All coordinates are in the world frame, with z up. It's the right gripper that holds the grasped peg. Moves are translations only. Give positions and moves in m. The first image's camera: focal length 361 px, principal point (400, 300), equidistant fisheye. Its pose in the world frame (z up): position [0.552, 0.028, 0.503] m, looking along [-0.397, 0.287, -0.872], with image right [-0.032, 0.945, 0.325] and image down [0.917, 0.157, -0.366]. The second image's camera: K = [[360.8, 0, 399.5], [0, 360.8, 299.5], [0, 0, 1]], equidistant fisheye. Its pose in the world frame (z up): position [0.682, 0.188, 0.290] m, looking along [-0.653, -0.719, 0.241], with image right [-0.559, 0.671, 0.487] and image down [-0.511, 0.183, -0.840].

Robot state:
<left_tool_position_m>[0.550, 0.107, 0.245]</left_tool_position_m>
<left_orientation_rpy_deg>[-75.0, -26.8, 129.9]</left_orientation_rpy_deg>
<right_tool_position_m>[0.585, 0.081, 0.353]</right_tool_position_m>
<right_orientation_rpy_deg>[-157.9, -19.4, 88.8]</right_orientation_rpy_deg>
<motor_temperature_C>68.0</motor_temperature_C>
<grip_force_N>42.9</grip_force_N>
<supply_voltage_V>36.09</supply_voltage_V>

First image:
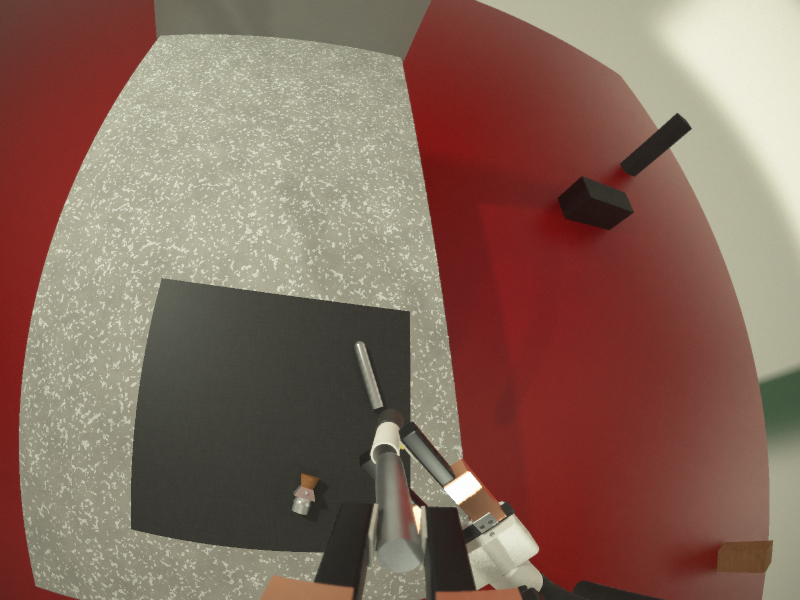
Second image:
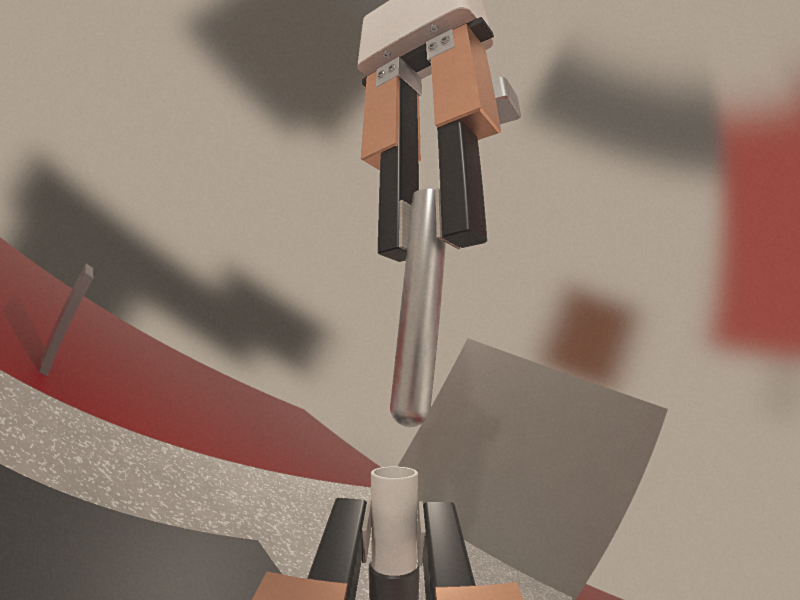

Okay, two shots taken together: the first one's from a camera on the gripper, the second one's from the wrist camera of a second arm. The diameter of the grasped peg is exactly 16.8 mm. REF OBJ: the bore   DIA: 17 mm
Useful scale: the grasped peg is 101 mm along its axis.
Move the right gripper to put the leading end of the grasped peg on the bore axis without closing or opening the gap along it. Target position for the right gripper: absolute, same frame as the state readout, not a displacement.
[0.589, 0.078, 0.350]

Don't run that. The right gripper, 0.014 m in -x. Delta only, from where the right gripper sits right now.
[-0.014, 0.000, 0.000]
